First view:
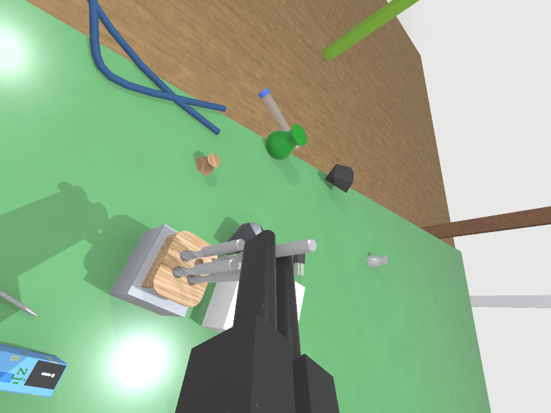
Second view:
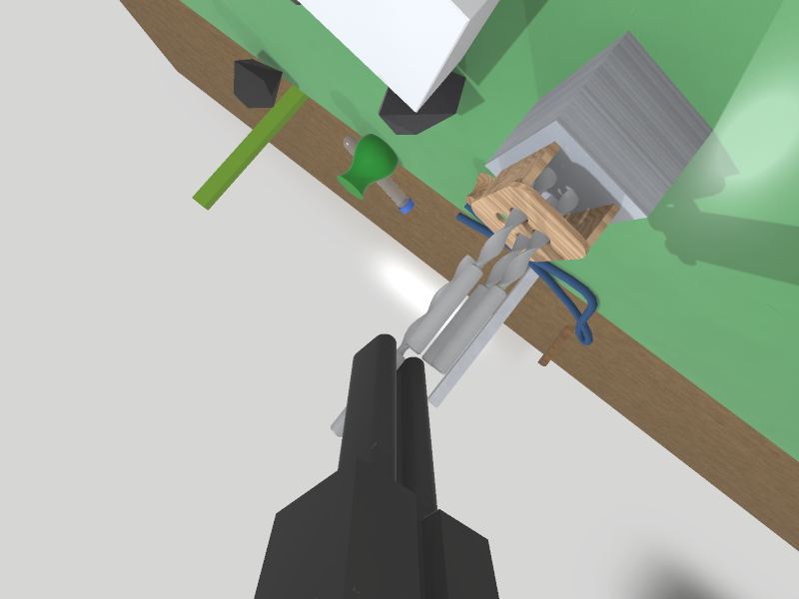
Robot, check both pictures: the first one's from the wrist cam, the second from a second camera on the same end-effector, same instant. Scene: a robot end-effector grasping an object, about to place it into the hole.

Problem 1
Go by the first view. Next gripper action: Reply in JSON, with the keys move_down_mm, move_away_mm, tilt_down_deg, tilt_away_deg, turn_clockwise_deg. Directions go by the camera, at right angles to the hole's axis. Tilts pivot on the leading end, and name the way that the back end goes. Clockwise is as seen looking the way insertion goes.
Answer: {"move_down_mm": -0.2, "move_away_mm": 0.4, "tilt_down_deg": 0, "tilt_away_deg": 0, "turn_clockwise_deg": 0}
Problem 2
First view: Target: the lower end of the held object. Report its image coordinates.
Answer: (214, 261)
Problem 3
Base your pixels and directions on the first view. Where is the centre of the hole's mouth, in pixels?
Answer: (199, 263)
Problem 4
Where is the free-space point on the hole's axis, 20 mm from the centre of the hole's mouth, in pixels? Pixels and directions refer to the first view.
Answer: (214, 261)
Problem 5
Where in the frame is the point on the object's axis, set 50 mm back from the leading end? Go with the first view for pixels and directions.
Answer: (265, 253)
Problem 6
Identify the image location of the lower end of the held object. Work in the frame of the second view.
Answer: (472, 260)
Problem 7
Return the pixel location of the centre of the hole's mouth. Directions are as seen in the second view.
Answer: (503, 219)
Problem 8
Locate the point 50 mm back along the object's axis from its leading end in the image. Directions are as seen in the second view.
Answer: (393, 360)
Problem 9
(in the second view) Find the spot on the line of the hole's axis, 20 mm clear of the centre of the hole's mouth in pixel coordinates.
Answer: (472, 258)
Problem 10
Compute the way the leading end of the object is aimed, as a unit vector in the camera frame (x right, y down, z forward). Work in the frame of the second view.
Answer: [0.62, -0.78, 0.09]
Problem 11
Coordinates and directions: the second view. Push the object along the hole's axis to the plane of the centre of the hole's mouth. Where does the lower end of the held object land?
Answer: (504, 220)
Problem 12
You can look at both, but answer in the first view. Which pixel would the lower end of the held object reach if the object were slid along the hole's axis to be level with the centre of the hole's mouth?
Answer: (198, 263)
